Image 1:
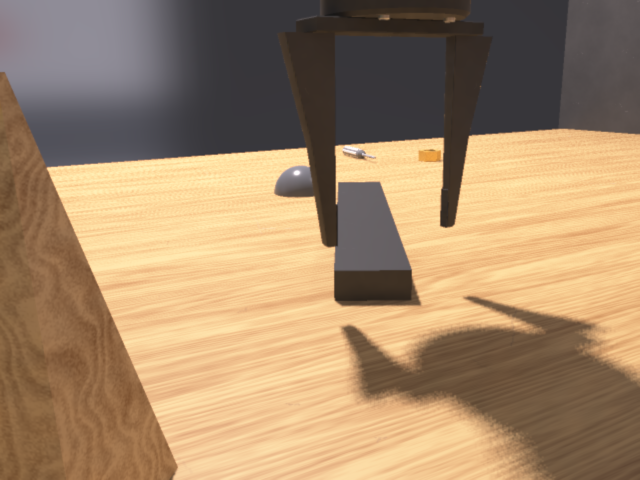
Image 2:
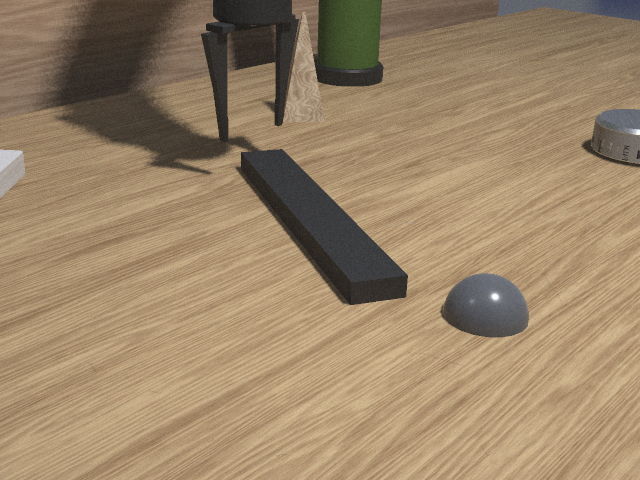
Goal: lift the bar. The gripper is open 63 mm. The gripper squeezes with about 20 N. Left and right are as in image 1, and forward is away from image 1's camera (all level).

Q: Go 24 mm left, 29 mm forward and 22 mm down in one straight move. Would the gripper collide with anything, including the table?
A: Yes.
